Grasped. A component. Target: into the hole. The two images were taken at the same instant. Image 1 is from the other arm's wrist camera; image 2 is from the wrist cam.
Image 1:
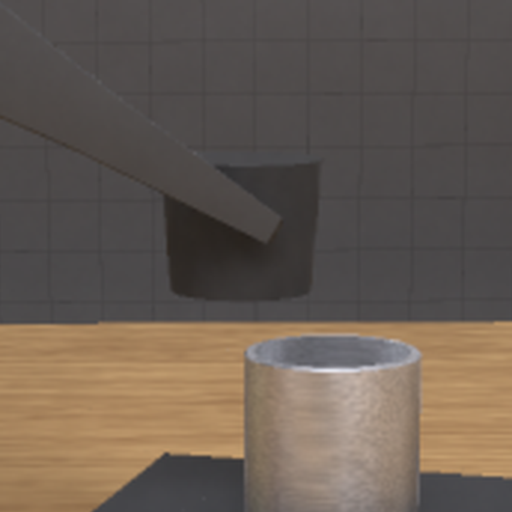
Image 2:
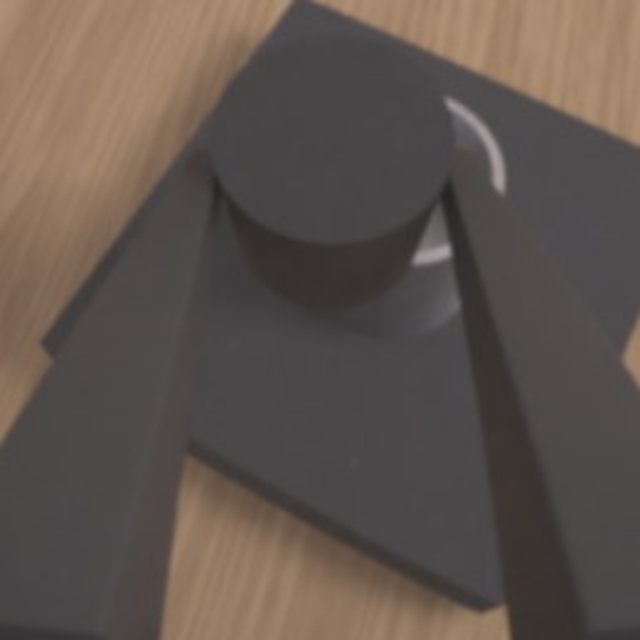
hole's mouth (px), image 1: [332, 351]
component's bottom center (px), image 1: [240, 289]
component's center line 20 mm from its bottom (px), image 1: [241, 182]
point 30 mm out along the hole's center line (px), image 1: [333, 187]
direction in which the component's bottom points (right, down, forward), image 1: [0.00, 0.98, 0.18]
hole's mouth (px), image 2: [405, 170]
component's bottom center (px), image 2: [329, 223]
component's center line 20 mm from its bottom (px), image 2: [331, 151]
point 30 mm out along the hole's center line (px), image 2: [422, 60]
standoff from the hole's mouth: 10.0 mm
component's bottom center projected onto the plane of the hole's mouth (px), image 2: [328, 252]
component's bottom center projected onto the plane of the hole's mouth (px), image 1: [240, 342]

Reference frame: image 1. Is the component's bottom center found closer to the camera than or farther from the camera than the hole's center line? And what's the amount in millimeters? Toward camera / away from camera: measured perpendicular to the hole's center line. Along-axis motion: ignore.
farther, 8.0 mm

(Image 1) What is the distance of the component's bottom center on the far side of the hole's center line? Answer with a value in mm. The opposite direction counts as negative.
8.0

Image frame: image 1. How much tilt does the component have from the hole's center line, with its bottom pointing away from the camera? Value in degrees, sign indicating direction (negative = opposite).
0

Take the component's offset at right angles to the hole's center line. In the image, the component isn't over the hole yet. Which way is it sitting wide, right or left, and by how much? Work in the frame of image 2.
Left, 10.4 mm
